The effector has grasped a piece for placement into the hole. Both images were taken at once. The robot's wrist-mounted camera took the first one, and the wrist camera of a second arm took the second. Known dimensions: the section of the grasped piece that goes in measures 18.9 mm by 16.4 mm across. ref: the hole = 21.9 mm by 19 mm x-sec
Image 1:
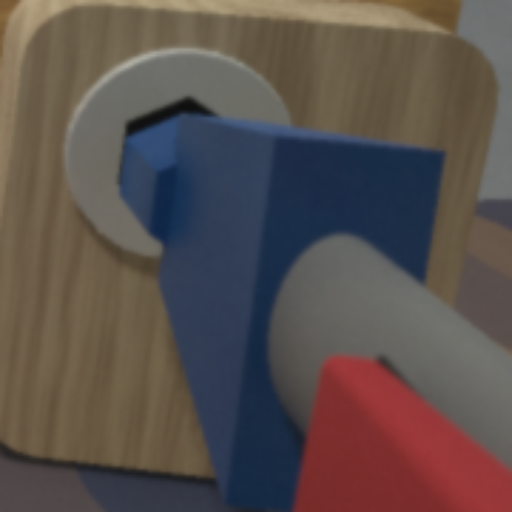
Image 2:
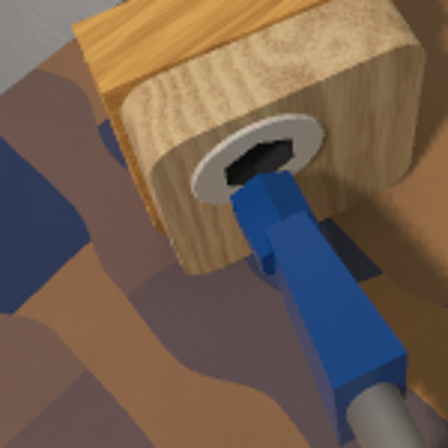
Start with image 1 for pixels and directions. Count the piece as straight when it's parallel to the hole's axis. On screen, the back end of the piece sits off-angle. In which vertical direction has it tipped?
Up

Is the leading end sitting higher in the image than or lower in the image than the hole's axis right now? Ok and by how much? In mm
Higher, 0.8 mm
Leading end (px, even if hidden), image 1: (173, 170)
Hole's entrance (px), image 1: (179, 158)
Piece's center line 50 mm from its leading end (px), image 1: (296, 297)
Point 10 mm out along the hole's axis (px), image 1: (198, 181)
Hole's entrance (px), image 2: (259, 163)
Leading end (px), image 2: (260, 191)
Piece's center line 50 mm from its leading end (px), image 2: (351, 365)
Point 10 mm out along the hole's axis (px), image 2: (276, 194)
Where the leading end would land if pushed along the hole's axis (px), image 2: (248, 167)
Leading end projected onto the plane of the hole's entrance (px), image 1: (160, 153)

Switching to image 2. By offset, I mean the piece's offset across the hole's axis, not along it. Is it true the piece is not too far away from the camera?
Yes

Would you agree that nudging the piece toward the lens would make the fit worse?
Yes

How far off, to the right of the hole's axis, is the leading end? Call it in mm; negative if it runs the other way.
-3.2

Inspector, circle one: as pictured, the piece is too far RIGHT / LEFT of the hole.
Left
